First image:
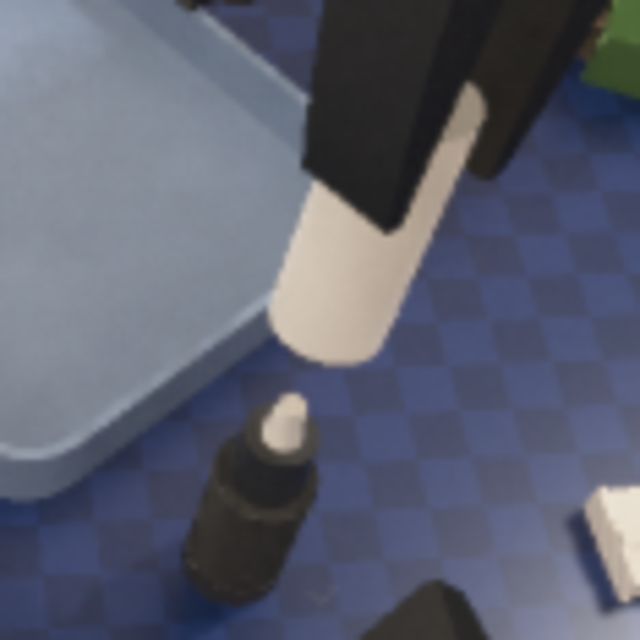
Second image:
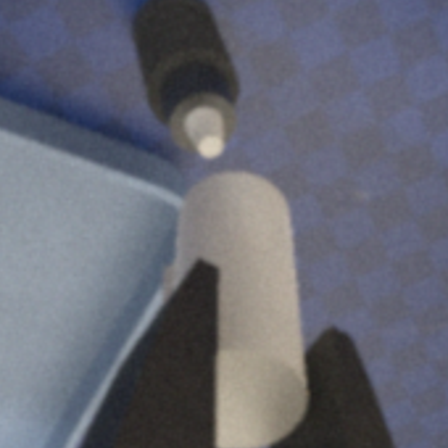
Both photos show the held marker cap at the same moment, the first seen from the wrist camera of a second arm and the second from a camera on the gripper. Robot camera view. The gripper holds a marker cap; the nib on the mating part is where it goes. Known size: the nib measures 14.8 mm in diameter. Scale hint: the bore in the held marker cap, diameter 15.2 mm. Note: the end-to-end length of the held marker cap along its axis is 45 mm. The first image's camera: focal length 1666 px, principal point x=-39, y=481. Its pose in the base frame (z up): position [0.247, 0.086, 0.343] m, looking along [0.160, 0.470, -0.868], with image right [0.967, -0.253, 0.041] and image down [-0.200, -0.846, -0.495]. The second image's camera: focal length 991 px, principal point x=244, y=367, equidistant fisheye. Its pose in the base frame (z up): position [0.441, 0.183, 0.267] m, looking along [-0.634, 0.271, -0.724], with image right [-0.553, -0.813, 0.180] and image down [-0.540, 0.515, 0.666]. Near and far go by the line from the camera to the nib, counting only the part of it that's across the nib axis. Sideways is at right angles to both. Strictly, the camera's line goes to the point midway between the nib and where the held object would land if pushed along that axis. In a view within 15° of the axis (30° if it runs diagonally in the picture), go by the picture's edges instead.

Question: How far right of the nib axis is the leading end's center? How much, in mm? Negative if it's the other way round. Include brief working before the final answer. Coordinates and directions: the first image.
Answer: Leading end at x=326, y=321, nib at x=293, y=405
Gap along the axis ≈ 24.8 mm
Pushed straight on, it lands at x=293, y=405
Its miss has a component of 0.3 px left
Scale that way ≈ 5.92 px/mm
Offset = 0.3 / 5.92 = 0.1 mm
Final answer: -0.1
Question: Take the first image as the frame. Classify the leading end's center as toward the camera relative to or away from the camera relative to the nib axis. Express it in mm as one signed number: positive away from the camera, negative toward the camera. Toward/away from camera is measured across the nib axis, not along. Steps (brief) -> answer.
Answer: The first image: leading end at x=326, y=321, nib at x=293, y=405
The second image: leading end at x=233, y=218, nib at x=210, y=146
Let g be the gap along the axis, d the offset away from the first image's camera, and s the offset to the right in the first image
s ≈ 0.0 mm
In the first image it looks 14.1 mm out along the axis: 0.57 g + 0.82 d = 14.1
In the second image it looks 12.8 mm out along the axis: 0.51 g - 0.26 d - 0.82 s = 12.8
Solving: g = 25.0 mm, d = -0.2 mm
Final answer: -0.2
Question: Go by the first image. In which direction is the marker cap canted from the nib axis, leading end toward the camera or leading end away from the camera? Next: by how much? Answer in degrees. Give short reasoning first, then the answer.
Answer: If it were straight, the marker cap would be seen about 38° from end-on
It's seen about 47° from end-on
Its rear end leans 47 - 38 = 9° away from the camera, so its leading end points toward the camera
Final answer: toward, 9 degrees
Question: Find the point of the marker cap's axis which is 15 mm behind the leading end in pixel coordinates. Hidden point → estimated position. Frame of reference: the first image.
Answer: x=354, y=253
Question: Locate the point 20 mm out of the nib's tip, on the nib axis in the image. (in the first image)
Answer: x=320, y=338
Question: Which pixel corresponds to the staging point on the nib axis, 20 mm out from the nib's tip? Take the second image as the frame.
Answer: x=228, y=202
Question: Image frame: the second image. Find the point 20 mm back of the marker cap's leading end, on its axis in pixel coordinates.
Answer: x=235, y=289
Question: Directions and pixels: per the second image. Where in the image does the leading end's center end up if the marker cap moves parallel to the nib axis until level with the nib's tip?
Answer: x=211, y=146
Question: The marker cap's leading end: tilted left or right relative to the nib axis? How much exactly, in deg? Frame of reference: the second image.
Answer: right, 9 degrees
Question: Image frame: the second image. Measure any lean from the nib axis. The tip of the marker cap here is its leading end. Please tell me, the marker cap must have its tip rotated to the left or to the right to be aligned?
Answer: To the left.
